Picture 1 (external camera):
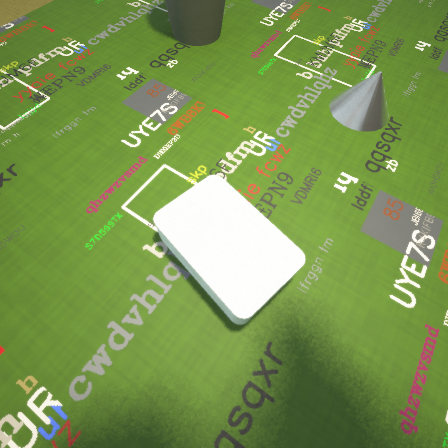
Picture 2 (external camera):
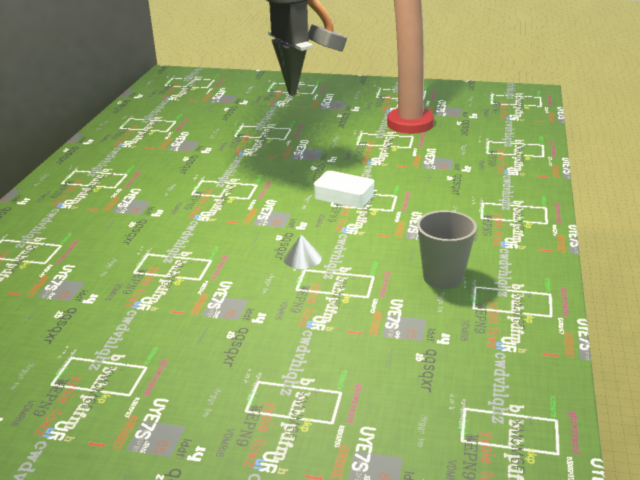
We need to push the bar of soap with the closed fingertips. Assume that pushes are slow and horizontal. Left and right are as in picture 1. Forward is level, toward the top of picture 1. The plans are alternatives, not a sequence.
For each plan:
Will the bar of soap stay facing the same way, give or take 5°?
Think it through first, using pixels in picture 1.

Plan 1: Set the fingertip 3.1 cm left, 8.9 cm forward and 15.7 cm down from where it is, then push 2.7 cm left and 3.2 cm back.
Center of mass: [226, 245]
Path: [271, 196] to [235, 235]
Looking along the push, its line passes 0.1 cm right of the center of mass.
That leaves almost no lever to turn it.
Answer: Yes.

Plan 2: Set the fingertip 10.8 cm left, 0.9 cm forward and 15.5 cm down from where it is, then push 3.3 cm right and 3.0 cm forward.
Center of mass: [226, 245]
Path: [151, 308] to [210, 259]
The line of the push goes through the center of mass.
That leaves almost no lever to turn it.
Answer: Yes.

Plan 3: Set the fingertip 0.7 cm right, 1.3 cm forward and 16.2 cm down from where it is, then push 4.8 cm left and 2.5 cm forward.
Center of mass: [226, 245]
Path: [341, 304] to [260, 265]
The line of the push goes through the center of mass.
That leaves almost no lever to turn it.
Answer: Yes.
